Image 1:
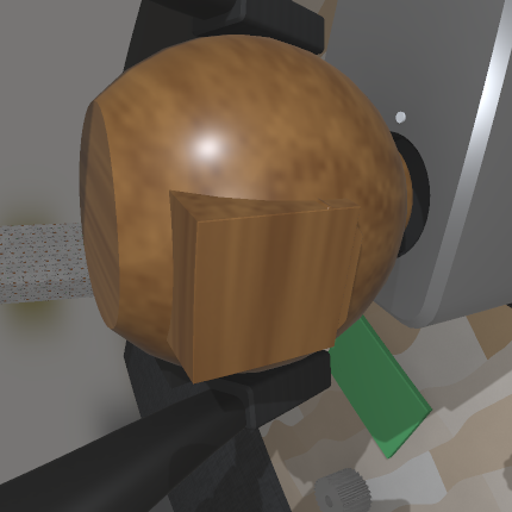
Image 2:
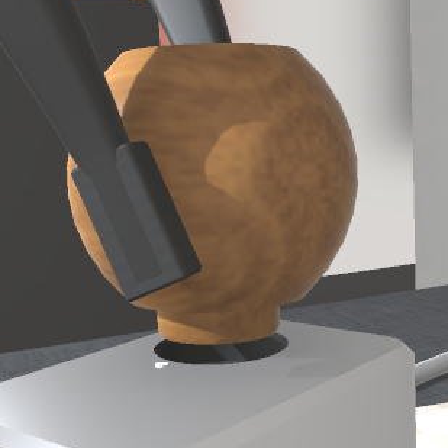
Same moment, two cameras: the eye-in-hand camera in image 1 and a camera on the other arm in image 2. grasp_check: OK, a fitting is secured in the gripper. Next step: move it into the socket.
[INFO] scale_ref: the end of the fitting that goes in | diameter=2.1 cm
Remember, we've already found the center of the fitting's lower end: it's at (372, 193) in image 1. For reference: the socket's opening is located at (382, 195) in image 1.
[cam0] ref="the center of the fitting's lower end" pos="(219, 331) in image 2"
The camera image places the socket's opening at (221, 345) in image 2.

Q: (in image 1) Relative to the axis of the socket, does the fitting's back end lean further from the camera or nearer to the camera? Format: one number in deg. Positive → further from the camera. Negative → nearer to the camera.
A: -0.2
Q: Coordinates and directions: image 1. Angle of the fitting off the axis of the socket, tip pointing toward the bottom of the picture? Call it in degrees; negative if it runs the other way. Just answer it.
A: -2.9
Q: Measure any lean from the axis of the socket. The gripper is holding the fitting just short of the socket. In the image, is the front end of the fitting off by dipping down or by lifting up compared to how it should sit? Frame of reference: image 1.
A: up
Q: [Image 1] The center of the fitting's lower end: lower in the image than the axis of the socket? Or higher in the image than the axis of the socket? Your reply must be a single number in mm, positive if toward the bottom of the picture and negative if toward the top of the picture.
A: -0.3
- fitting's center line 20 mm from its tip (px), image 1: (273, 200)
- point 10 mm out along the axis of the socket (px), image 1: (338, 195)
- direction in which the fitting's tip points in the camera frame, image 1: [0.76, -0.08, 0.64]
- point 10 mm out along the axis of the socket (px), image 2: (218, 288)
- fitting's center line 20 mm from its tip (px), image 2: (215, 215)
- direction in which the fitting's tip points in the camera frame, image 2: [0.03, 1.00, 0.09]
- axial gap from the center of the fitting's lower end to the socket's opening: 2.5 mm
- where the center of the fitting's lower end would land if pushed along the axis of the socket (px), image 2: (220, 345)
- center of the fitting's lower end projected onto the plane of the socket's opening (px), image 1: (383, 193)
